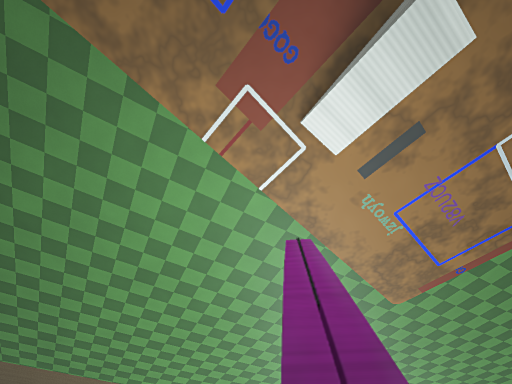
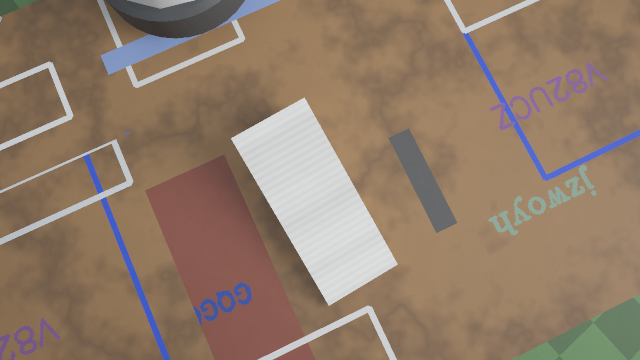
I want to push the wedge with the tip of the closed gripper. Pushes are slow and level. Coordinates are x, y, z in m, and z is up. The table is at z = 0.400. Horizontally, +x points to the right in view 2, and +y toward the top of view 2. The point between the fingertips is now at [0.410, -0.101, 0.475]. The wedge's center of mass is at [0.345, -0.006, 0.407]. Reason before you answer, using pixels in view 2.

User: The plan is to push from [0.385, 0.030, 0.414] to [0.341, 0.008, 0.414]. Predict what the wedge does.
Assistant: Center of mass: [305, 183]
Path: [381, 113] to [297, 154]
Looking along the push, its line passes 0.014 m right of the center of mass.
Pushing on the right turns it counterclockwise.
Answer: It slides, and turns counterclockwise by about 25° (seen from above).
